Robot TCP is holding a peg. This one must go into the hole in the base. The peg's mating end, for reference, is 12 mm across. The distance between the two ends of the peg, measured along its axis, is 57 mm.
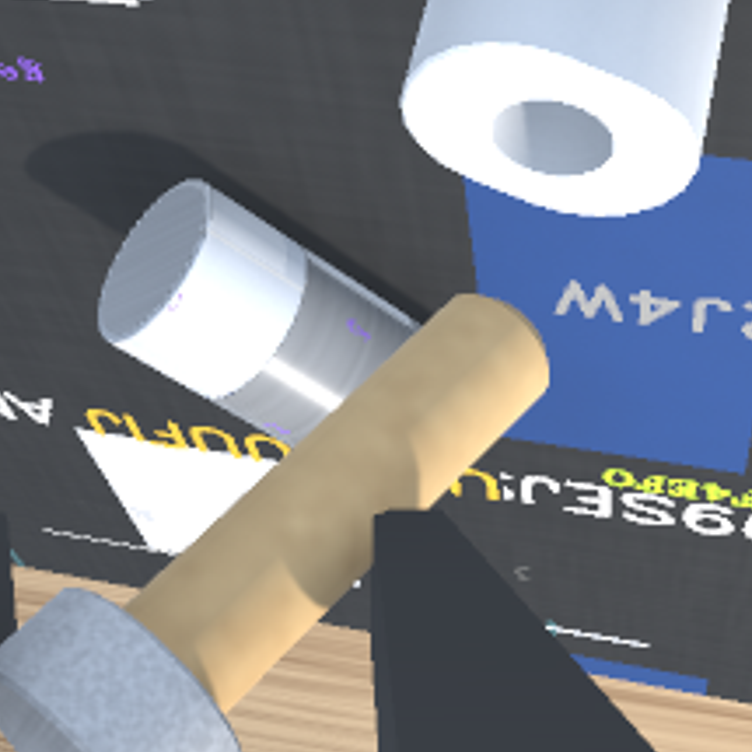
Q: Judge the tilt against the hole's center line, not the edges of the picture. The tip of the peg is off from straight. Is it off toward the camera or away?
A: away

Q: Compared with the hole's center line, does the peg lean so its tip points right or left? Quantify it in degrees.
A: Right, 28°

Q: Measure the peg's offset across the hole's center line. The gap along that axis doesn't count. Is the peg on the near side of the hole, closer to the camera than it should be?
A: Yes

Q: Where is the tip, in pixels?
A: (509, 334)

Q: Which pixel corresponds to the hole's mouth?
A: (552, 139)

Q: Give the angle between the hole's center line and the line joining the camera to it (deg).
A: 54°

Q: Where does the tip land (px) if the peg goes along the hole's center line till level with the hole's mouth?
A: (558, 120)
